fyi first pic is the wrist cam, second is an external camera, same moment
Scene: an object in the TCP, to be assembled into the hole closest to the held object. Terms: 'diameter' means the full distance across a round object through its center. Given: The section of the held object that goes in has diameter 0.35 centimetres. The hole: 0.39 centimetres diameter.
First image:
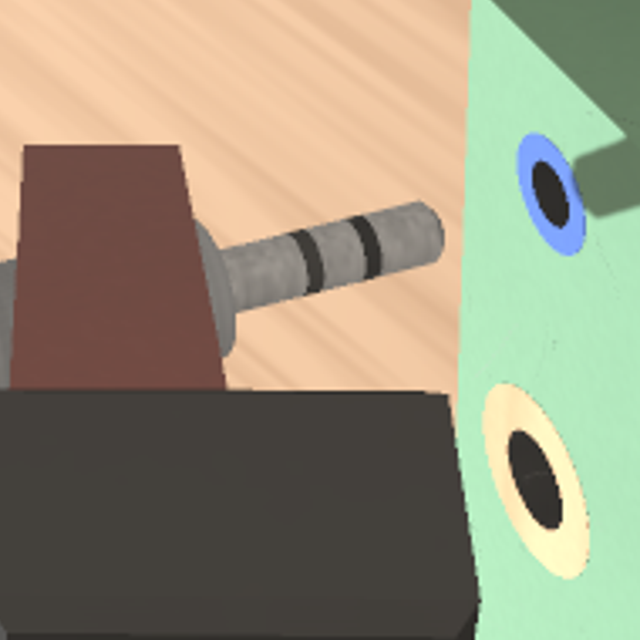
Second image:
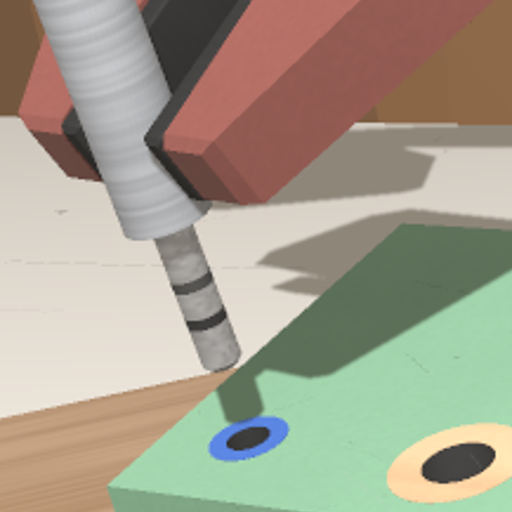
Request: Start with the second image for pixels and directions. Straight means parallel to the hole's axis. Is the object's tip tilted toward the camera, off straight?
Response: Yes.
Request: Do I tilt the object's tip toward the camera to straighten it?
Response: No.
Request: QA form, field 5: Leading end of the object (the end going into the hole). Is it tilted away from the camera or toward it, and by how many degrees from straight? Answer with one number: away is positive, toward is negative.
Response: -3°
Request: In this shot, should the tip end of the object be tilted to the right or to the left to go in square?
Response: It should be tilted to the left.
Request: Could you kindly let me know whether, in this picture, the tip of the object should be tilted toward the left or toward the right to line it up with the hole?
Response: The tip should be tilted toward the left.
